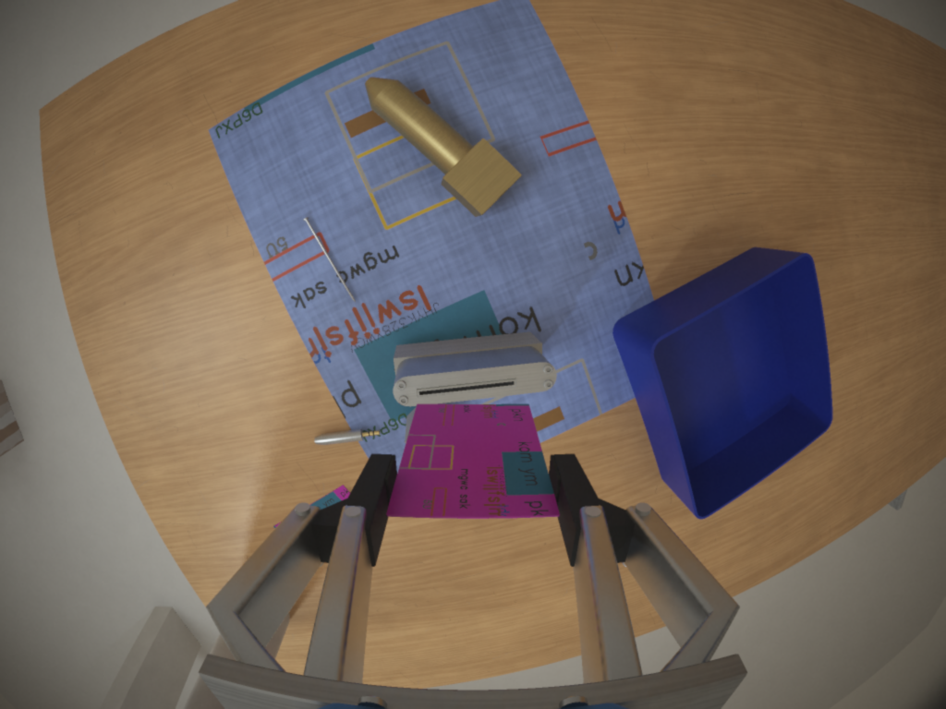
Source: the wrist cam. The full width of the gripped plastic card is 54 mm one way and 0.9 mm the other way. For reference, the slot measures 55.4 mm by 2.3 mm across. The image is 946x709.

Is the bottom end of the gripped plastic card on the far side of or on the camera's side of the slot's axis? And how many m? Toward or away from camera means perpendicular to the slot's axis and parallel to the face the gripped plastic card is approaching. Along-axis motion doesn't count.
Camera's side, 0.007 m
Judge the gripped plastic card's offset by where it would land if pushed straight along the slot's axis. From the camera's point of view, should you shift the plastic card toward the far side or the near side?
The far side
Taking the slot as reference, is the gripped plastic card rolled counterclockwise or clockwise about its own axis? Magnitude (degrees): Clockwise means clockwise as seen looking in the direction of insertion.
Clockwise, 4°
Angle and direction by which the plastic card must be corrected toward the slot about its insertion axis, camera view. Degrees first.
4° counterclockwise
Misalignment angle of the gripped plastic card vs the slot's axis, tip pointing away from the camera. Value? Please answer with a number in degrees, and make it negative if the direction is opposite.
-1
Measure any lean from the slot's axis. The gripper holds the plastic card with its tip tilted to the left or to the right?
The tip is tilted to the right.
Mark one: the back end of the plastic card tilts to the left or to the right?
left
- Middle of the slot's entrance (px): (467, 388)
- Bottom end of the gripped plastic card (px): (473, 404)
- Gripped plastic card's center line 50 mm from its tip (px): (473, 458)
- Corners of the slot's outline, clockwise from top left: (419, 391), (513, 381), (514, 384), (419, 395)
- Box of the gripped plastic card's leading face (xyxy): [419, 403, 526, 405]
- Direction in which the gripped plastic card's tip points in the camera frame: [0.00, -0.30, 0.95]
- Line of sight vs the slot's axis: 20°
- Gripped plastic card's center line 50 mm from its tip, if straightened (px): (487, 453)
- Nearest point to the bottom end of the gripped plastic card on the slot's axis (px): (475, 417)
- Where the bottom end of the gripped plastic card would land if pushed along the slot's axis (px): (465, 376)
